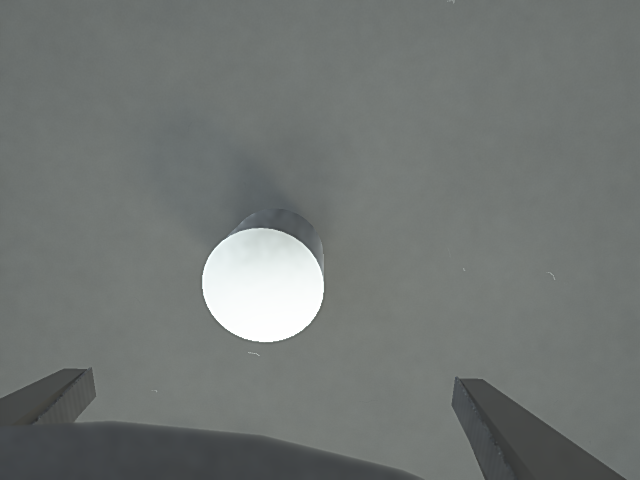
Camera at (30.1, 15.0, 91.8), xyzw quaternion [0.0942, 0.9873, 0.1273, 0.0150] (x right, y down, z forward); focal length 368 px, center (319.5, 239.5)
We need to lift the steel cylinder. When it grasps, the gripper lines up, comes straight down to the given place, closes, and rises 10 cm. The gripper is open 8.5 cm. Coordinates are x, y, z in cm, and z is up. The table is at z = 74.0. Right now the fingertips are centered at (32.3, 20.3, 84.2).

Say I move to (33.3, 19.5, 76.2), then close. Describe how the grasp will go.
It's held firmly, and lifts cleanly.

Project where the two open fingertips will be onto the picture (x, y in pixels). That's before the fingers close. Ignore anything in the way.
(175, 257) and (367, 262)

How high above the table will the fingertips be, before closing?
2.2 cm

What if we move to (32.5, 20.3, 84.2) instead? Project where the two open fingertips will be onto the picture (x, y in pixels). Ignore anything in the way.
(89, 381) and (444, 390)

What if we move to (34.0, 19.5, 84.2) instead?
(13, 364) and (376, 373)

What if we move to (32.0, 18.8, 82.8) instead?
(120, 297) and (440, 306)
